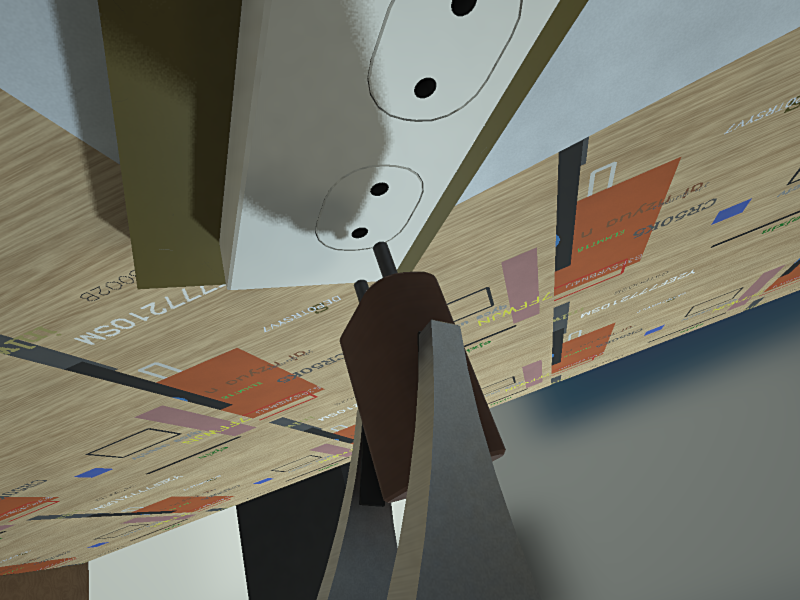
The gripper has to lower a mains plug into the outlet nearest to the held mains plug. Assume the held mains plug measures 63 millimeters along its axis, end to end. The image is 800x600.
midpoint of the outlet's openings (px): (369, 212)
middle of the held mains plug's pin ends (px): (369, 264)
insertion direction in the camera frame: [-0.30, -0.85, 0.44]
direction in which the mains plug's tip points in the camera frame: [-0.30, -0.85, 0.44]
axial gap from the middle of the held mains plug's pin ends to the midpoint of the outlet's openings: 11.8 mm
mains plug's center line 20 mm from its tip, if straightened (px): (388, 322)
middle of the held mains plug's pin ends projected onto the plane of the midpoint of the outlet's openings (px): (358, 233)
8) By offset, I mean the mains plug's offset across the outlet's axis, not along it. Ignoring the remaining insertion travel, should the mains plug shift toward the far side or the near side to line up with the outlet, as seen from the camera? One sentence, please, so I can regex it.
It should shift toward the near side.
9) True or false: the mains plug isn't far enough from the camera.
False
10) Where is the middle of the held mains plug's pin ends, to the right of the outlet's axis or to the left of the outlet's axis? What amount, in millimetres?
4.9 mm left
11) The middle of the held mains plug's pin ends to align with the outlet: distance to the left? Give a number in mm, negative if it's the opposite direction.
-4.9
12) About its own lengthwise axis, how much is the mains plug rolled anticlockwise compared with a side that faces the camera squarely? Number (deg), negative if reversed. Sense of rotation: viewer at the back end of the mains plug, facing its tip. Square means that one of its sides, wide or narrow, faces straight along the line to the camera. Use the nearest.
-28.3
